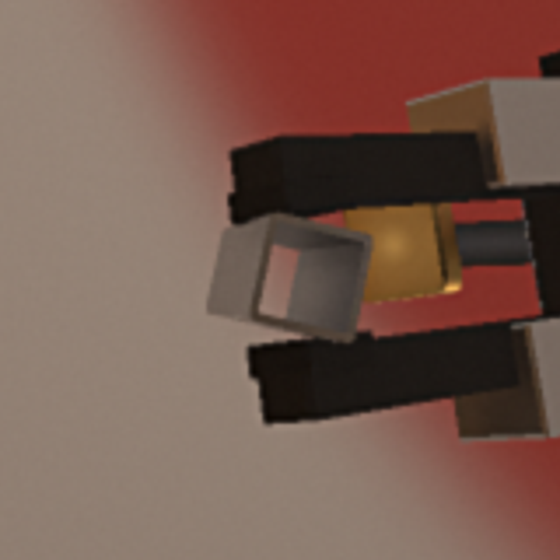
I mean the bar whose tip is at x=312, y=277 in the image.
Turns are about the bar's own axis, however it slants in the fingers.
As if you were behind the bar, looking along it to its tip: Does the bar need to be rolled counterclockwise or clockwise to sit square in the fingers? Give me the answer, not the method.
Clockwise
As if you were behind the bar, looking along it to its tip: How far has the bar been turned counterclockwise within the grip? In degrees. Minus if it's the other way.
19.5
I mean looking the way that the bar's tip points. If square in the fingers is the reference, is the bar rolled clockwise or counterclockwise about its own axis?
Counterclockwise
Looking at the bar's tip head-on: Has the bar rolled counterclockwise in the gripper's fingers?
No
